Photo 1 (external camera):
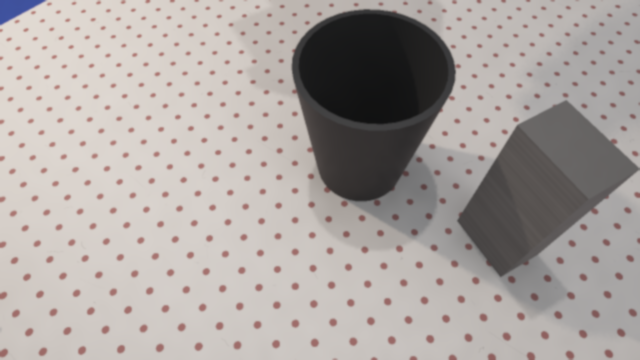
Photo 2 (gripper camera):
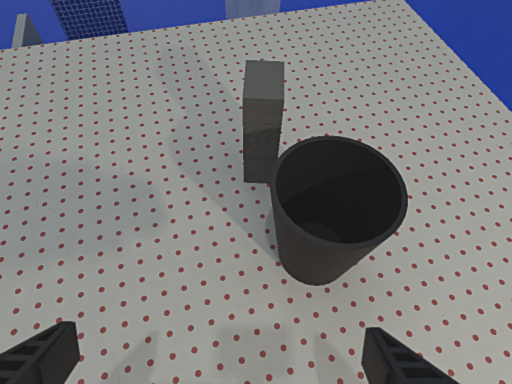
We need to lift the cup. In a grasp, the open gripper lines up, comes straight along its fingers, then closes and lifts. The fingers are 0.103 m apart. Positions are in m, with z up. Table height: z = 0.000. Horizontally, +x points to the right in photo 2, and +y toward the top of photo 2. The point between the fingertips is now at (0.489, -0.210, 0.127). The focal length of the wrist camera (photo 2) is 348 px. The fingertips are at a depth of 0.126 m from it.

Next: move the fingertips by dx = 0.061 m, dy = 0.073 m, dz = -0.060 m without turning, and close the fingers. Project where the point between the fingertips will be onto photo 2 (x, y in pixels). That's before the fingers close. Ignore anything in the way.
(331, 237)

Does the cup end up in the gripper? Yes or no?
Yes
